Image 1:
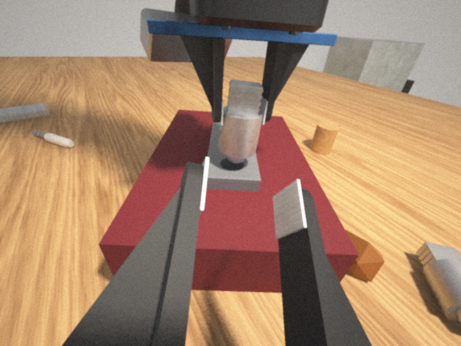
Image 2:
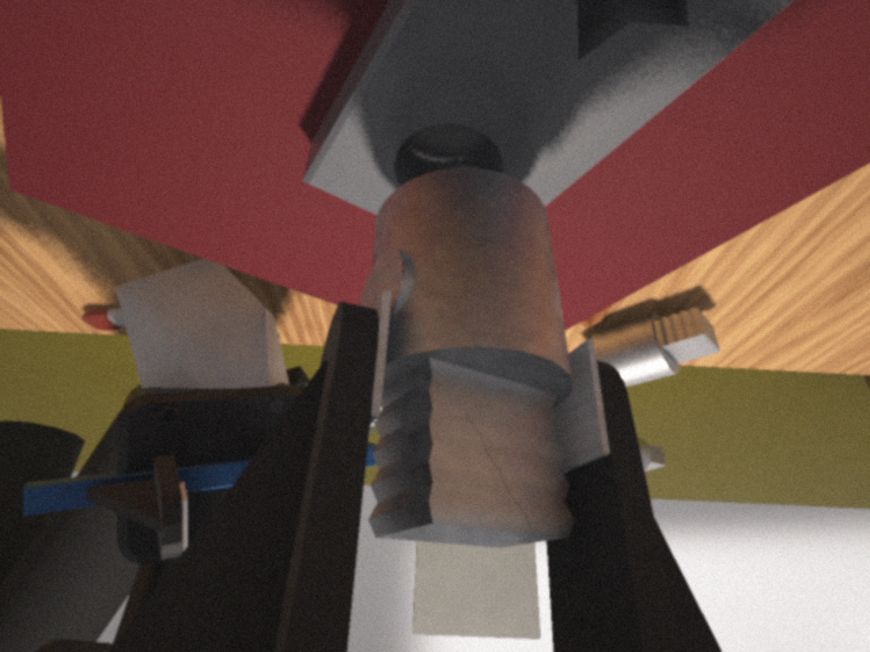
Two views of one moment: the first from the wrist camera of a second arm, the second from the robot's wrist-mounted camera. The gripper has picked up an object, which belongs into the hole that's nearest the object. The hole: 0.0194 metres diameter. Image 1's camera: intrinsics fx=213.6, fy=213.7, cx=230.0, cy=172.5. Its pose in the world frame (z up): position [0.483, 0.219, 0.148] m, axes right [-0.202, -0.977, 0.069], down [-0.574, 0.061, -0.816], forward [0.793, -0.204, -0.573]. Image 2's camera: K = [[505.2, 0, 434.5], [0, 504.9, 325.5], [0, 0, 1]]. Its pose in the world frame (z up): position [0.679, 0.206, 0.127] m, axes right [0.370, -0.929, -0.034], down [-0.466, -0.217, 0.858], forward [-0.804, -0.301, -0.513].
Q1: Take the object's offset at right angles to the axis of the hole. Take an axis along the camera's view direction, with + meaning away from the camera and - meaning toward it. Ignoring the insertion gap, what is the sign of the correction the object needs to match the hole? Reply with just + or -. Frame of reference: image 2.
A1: -

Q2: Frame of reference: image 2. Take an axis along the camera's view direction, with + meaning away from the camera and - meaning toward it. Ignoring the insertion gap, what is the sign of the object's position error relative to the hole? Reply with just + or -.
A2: +

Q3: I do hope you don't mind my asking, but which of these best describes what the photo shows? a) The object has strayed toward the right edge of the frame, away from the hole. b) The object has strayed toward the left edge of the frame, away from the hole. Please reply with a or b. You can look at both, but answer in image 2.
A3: a

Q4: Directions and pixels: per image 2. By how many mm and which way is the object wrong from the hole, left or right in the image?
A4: 2.0 mm right

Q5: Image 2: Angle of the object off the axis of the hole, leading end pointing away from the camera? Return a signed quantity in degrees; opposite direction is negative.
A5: -0.9

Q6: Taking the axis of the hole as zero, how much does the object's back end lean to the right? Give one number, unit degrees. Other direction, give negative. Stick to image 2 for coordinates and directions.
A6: 2.1
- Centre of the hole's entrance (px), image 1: [232, 163]
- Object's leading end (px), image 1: [235, 158]
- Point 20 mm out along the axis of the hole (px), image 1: [234, 141]
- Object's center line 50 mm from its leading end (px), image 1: [244, 92]
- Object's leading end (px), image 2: [459, 194]
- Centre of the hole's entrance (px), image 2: [448, 170]
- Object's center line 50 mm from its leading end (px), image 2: [470, 489]
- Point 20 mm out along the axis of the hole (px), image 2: [446, 259]
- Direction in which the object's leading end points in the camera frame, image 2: [0.00, -0.87, 0.50]
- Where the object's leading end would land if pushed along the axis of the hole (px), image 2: [459, 175]
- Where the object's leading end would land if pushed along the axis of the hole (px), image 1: [235, 163]
